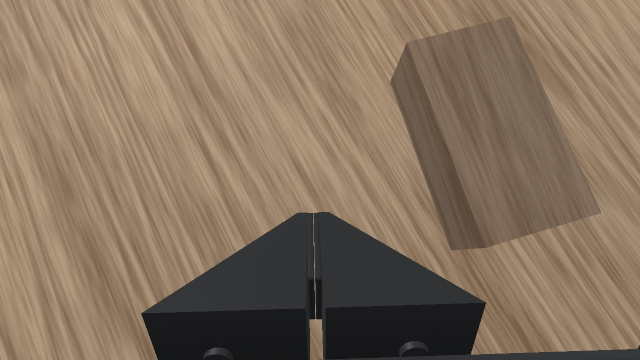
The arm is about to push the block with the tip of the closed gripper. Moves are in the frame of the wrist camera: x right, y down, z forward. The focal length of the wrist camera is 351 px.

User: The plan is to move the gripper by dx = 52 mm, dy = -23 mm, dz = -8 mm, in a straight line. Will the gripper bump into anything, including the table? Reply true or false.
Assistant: true

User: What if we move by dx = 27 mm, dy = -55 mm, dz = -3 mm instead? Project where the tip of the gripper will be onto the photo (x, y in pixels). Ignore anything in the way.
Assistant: (396, 62)

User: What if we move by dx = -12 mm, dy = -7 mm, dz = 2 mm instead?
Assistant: (277, 209)

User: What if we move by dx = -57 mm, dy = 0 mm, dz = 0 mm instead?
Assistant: (142, 231)
